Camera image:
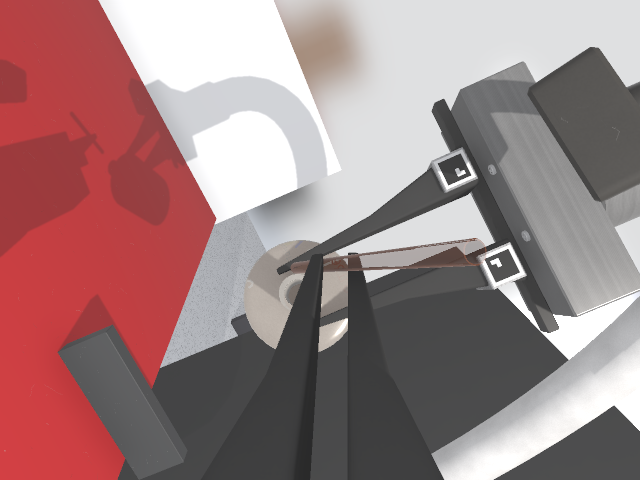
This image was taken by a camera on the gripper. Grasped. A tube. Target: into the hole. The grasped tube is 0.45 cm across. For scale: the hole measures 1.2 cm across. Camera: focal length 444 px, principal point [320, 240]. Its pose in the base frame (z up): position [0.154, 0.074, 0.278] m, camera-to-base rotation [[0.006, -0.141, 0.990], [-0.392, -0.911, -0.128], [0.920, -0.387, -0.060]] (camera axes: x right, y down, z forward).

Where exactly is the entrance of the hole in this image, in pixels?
[297, 292]

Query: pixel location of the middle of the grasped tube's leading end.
[296, 267]

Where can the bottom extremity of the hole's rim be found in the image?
[297, 306]

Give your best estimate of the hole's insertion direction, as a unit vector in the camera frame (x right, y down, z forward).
[-0.01, 0.17, 0.99]

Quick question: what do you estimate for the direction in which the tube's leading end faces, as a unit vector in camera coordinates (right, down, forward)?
[-0.31, 0.08, 0.95]

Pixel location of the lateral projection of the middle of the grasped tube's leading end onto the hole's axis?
[295, 289]

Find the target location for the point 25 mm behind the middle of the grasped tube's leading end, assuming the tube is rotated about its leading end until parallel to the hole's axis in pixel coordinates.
[292, 260]

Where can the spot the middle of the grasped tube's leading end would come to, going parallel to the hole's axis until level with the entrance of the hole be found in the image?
[298, 273]

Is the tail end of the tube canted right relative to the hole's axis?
yes

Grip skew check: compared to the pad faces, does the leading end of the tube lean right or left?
left

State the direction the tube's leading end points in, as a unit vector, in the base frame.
[0.93, -0.08, -0.37]

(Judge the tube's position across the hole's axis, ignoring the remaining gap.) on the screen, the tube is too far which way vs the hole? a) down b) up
b

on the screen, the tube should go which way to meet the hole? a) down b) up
a

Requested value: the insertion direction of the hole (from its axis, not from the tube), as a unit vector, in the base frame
[0.95, -0.27, -0.13]

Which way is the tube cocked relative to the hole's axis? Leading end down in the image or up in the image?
up

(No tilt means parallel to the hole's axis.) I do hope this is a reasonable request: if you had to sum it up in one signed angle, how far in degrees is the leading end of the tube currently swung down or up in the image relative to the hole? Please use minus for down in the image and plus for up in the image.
+4°

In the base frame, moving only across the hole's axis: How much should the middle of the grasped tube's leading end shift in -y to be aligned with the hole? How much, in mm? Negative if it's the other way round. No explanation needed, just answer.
7.7

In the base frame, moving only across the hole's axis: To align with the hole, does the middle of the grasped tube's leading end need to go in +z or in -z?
-z

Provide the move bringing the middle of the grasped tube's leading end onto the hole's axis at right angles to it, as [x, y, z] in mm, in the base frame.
[-2.7, -7.7, -3.4]
